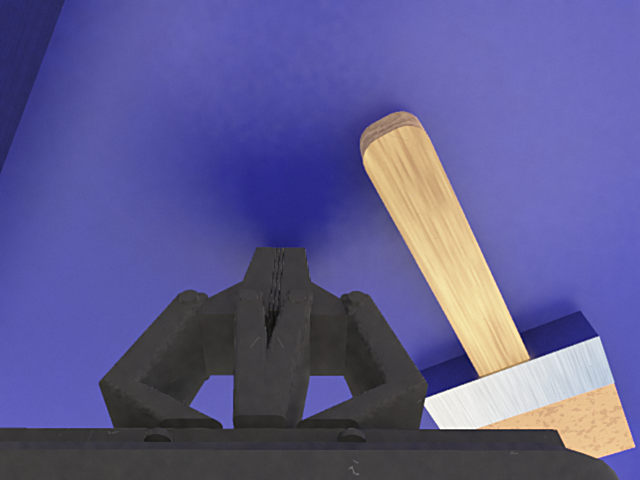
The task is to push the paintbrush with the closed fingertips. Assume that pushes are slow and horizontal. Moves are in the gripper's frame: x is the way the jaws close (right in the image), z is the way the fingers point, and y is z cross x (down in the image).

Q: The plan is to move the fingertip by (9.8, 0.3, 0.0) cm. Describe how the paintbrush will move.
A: It slides, and turns clockwise by about 40° (seen from above).
